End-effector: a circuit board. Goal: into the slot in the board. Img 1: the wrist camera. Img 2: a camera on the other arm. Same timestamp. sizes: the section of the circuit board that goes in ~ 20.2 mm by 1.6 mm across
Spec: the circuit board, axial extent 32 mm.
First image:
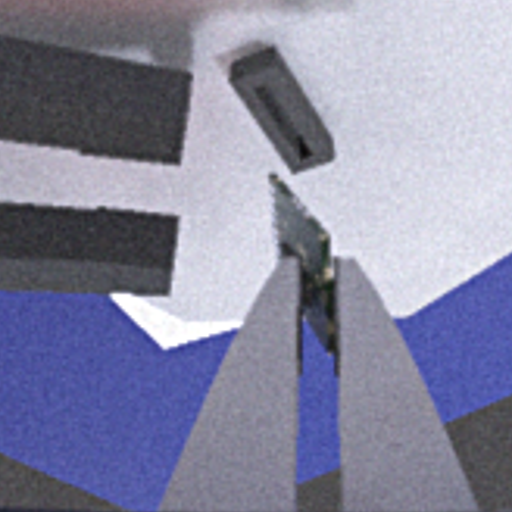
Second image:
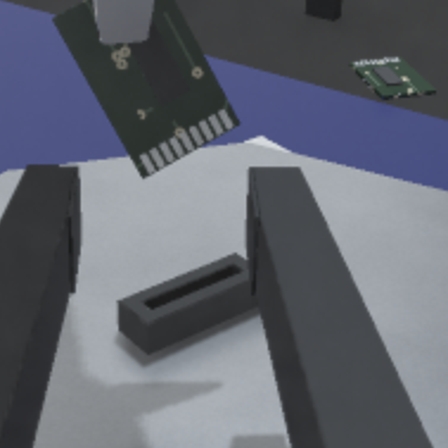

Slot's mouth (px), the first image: [283, 123]
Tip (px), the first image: [276, 225]
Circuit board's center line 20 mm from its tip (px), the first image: [307, 266]
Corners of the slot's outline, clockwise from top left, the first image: [251, 89], [265, 84], [313, 156], [300, 161]
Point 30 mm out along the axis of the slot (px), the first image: [279, 230]
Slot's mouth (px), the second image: [193, 285]
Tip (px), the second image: [191, 151]
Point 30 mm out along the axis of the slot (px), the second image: [192, 144]
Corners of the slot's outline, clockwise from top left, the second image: [142, 301], [233, 263], [242, 270], [151, 309]
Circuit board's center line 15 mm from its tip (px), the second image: [151, 78]
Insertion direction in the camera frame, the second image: [0.00, 0.87, 0.49]
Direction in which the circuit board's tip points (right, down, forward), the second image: [0.47, 0.85, 0.24]
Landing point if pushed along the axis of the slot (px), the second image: [193, 287]
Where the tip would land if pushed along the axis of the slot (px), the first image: [280, 123]
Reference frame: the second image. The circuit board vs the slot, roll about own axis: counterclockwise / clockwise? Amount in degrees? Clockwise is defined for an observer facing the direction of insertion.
25° clockwise
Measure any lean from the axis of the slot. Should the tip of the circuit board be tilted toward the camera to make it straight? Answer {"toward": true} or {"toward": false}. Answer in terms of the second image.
{"toward": false}
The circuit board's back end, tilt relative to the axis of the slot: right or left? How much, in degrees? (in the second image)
28° left
